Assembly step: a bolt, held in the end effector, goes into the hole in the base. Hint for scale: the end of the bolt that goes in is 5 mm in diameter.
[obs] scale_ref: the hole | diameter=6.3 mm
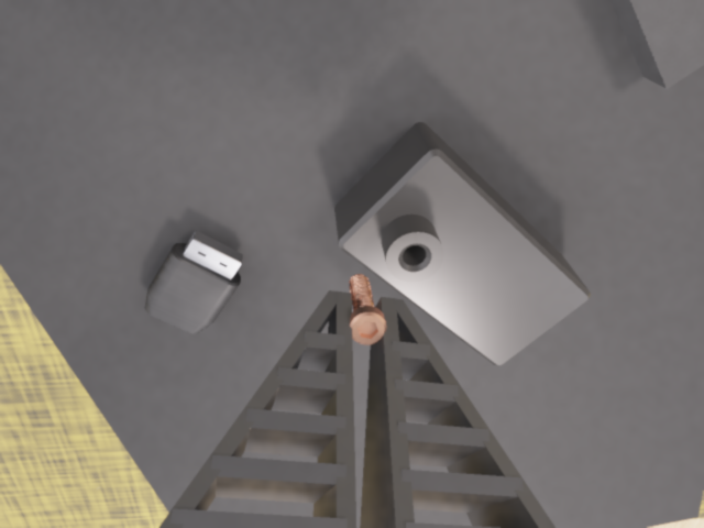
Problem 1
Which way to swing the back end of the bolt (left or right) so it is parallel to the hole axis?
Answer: left
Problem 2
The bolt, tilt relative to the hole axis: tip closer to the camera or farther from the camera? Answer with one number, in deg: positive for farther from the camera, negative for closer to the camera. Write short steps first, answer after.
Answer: If it were straight, the bolt would be seen about 34° from end-on
It's seen about 25° from end-on
Its back end leans 34 - 25 = 9° closer to the camera, so its tip points farther from the camera
Answer: 9
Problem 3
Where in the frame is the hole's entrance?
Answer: x=415, y=258
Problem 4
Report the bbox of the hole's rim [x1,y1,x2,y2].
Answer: [403, 247, 427, 268]
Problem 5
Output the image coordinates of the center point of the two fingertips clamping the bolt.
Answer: x=362, y=302
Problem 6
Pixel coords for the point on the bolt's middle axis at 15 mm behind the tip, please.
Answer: x=364, y=311
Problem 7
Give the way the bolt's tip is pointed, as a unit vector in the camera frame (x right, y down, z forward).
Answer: [-0.06, -0.41, 0.91]
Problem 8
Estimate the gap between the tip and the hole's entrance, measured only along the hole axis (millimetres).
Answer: 7.8
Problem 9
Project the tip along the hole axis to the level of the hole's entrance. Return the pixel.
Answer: x=356, y=265
